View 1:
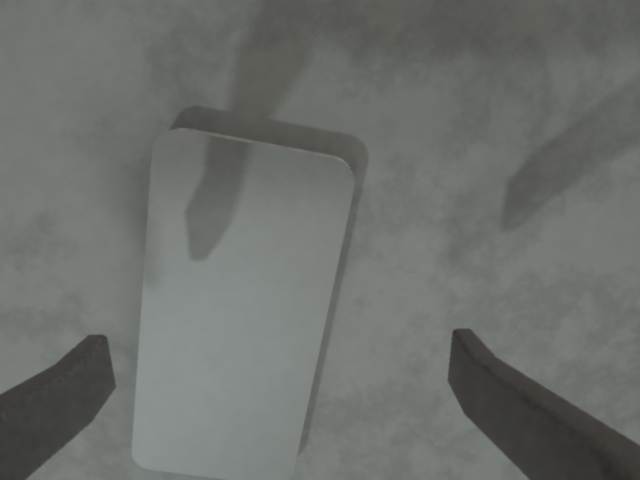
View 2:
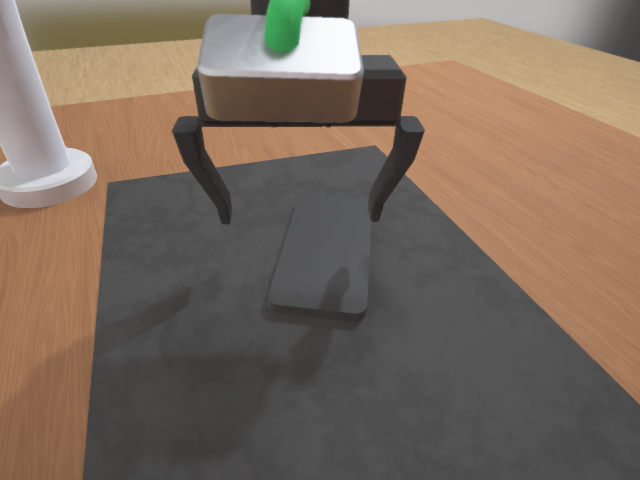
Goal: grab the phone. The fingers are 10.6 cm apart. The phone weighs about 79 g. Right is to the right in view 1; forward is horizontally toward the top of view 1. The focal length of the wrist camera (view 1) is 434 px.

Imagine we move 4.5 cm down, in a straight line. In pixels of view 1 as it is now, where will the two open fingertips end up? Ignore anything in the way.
(159, 299) and (416, 296)

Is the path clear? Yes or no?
No

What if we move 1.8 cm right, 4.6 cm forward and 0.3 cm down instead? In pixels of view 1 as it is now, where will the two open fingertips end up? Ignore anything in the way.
(157, 215) and (524, 211)

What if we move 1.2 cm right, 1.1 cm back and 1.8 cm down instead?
(171, 359) and (465, 354)

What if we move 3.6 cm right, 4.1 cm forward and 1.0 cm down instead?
(224, 226) and (567, 222)

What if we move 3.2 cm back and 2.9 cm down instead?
(155, 389) and (420, 384)
